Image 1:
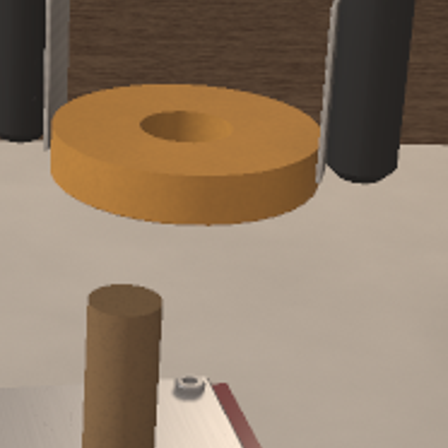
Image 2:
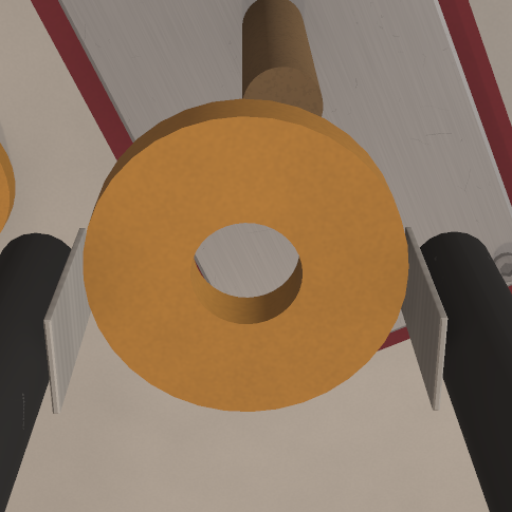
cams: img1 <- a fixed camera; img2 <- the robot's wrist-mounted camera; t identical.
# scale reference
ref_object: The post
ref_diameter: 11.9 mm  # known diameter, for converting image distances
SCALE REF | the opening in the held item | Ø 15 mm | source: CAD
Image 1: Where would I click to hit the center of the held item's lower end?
(183, 174)

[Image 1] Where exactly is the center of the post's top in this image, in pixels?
(125, 300)

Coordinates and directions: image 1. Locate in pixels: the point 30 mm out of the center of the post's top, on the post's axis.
(133, 121)

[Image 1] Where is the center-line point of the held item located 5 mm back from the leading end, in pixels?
(185, 145)

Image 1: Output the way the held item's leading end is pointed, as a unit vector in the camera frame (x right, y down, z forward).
[-0.02, 0.93, 0.37]

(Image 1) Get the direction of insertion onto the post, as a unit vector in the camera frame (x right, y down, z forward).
[-0.02, 0.93, 0.37]

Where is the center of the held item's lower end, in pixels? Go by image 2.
(246, 249)

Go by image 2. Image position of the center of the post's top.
(282, 107)

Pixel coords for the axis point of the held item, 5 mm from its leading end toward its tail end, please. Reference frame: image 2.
(246, 264)

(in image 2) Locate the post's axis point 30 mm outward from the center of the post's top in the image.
(291, 177)

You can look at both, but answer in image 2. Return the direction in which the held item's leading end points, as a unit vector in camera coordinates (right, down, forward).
[-0.03, -0.46, 0.89]

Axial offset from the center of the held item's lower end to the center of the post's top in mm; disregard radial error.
16 mm

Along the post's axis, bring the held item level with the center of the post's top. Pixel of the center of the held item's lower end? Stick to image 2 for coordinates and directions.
(246, 207)

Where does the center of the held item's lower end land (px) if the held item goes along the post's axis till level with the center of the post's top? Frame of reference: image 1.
(178, 265)

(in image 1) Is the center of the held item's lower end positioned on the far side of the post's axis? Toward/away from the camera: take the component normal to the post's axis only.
Yes

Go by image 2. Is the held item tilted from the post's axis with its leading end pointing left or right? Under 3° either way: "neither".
neither

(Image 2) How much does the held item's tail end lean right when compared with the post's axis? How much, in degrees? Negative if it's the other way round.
0.0
